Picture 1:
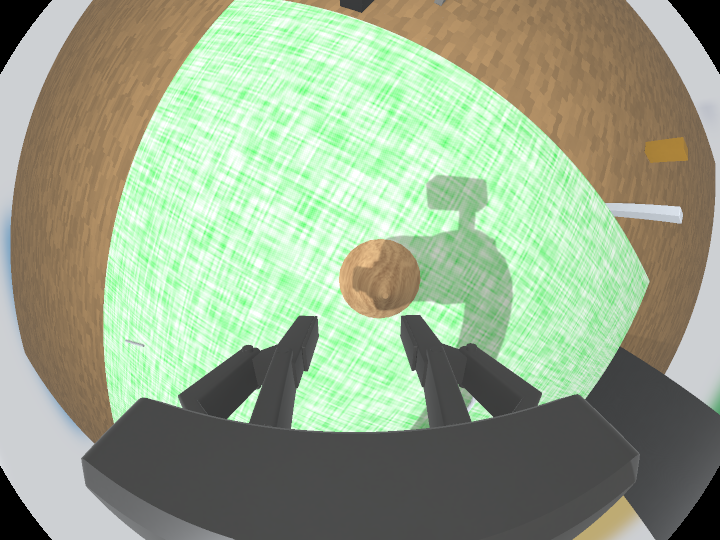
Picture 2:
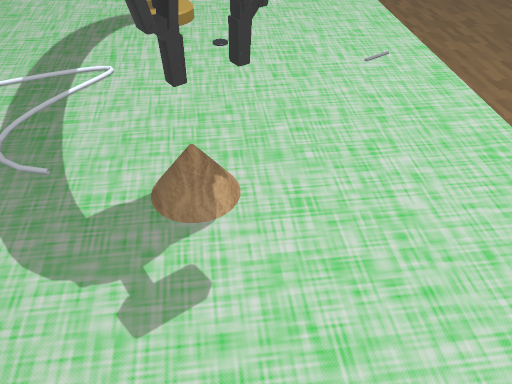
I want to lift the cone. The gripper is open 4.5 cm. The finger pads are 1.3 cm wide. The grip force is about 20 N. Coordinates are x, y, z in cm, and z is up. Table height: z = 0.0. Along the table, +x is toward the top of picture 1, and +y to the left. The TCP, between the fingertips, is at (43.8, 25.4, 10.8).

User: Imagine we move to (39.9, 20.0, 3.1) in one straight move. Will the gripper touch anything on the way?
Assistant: No.
